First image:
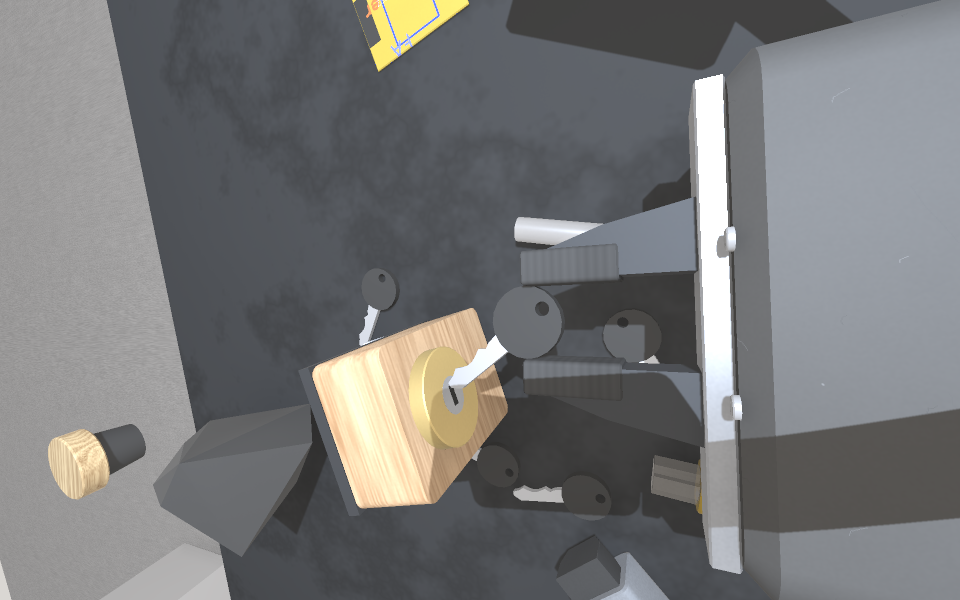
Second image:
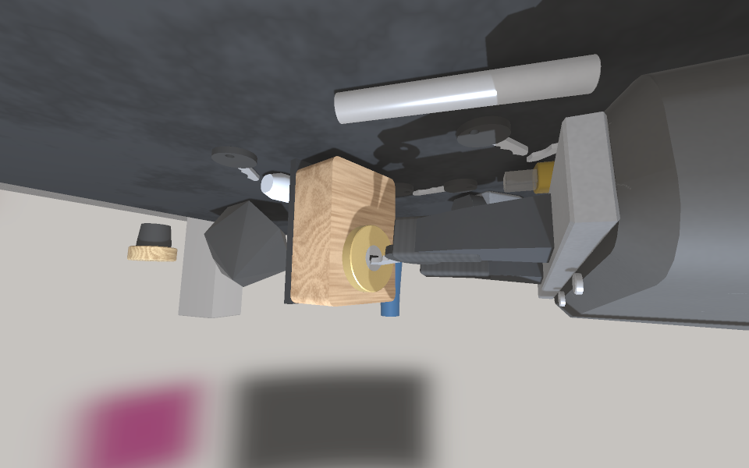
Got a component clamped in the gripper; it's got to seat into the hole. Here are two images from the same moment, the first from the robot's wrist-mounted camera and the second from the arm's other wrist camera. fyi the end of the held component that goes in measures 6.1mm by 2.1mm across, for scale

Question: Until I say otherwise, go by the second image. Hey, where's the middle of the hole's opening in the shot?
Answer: (374, 258)
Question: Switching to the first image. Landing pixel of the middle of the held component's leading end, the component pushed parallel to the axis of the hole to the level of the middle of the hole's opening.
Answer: (446, 385)
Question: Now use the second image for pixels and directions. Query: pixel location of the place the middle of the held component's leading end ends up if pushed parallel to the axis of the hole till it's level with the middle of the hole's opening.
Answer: (368, 262)
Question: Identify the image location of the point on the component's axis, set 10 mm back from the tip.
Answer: (382, 260)
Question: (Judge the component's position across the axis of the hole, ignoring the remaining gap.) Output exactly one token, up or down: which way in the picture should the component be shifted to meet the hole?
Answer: up
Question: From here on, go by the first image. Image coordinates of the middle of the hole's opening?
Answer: (453, 394)
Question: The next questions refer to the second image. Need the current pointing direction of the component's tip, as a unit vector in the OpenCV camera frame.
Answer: [-0.47, 0.16, 0.87]
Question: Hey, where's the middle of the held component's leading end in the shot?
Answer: (372, 262)
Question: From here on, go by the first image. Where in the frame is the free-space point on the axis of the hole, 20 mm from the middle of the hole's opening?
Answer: (510, 382)
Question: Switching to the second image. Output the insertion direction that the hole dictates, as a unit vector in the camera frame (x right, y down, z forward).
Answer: [-0.77, 0.09, 0.63]
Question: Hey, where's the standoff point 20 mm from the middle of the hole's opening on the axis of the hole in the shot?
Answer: (410, 256)
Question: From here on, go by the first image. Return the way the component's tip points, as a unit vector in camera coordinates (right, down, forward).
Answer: [-0.69, 0.63, 0.37]
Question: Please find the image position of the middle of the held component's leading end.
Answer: (451, 384)
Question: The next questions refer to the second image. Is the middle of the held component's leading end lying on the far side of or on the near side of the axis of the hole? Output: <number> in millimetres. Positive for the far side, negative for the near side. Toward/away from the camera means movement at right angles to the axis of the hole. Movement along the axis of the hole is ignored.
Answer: -3.9
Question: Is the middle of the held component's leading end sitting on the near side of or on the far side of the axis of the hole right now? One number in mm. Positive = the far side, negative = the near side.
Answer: -3.9
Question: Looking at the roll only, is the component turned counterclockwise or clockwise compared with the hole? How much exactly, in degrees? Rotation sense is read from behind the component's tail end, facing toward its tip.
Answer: 9° clockwise
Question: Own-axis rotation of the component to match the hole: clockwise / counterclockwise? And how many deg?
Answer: 9° counterclockwise
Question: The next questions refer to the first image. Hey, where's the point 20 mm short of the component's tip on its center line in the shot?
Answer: (497, 347)
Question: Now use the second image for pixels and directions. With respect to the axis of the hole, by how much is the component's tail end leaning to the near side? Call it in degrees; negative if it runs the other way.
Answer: 22
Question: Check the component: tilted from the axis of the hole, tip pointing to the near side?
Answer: no
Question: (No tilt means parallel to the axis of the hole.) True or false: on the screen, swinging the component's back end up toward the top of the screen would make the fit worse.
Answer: True
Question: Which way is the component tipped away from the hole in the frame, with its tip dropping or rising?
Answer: dropping
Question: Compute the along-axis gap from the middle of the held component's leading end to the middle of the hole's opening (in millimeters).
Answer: 1.9
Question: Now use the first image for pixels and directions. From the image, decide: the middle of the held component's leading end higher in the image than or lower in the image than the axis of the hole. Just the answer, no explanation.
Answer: higher
